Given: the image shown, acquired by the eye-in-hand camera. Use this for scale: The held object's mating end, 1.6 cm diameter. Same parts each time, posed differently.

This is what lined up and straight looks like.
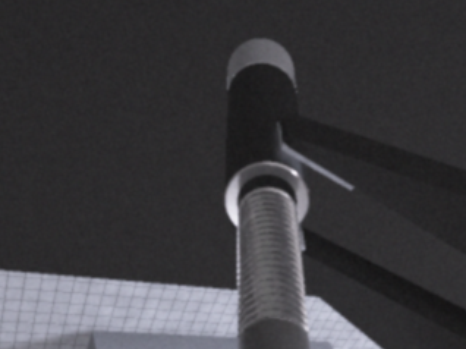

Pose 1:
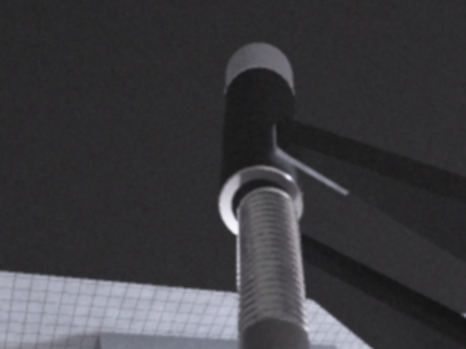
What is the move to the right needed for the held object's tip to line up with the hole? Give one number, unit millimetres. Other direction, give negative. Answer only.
-2
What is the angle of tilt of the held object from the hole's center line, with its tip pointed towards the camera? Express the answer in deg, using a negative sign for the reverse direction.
0.2
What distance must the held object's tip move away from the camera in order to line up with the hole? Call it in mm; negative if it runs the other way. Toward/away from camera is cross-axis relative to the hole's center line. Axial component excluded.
1
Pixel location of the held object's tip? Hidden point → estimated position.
(267, 212)
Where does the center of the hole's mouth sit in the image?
(261, 206)

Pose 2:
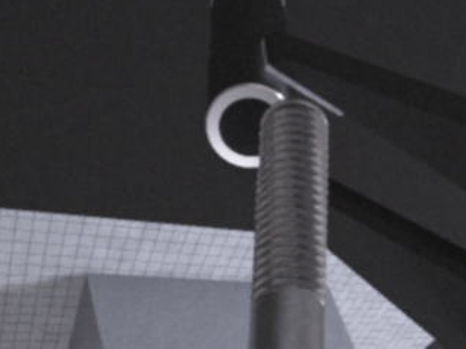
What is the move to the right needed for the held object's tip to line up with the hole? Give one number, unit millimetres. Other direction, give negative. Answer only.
-11
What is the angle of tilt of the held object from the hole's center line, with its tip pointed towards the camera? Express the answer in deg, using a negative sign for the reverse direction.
12.6
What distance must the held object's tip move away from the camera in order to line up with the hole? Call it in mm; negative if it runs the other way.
8
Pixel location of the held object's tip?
(294, 124)
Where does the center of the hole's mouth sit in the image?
(250, 128)

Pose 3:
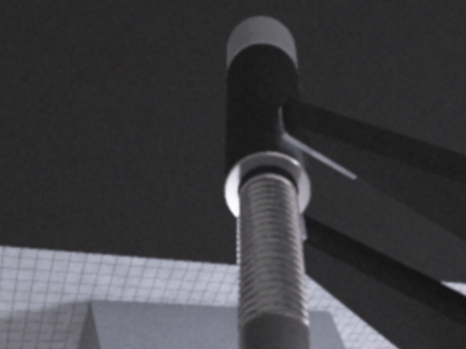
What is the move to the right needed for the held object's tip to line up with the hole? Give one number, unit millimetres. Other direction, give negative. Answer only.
0
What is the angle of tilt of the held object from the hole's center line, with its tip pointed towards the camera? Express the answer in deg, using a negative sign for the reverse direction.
0.0
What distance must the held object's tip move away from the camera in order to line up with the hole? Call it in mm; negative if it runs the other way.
0
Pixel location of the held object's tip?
(268, 199)
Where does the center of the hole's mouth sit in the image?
(267, 192)

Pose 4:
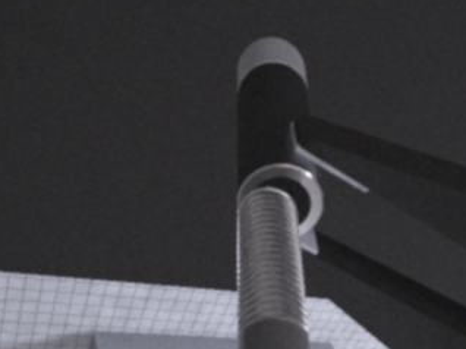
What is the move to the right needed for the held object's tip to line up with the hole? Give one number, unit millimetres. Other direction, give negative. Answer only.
4
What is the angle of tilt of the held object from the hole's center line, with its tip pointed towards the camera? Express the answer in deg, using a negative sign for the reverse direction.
0.0
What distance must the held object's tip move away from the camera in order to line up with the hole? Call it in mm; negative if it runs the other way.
-2
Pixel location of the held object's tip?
(267, 212)
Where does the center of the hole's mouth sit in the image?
(280, 205)

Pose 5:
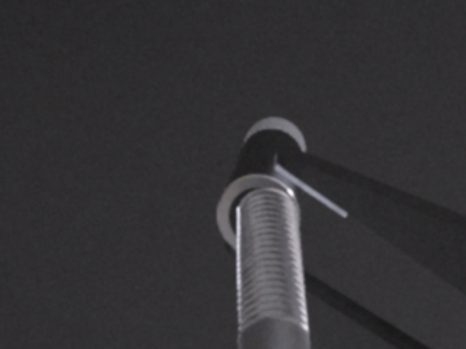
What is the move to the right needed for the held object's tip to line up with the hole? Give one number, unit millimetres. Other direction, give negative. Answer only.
-2
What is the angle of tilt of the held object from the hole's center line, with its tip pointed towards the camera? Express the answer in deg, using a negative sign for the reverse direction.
14.0
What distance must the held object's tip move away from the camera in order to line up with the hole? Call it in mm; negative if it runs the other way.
3
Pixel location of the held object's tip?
(267, 212)
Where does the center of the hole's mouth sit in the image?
(258, 217)

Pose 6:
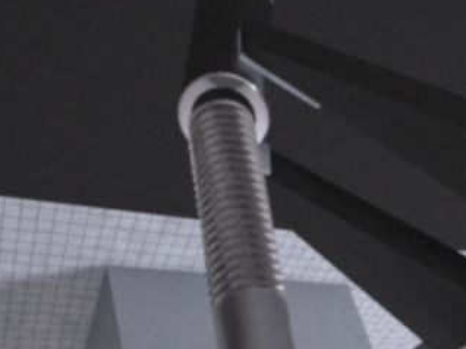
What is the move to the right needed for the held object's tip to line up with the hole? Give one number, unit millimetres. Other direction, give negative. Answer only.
1
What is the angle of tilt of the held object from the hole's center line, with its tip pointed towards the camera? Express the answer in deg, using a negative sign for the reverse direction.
11.4
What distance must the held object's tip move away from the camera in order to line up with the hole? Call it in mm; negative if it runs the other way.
6
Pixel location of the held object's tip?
(220, 124)
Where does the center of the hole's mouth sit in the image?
(223, 118)
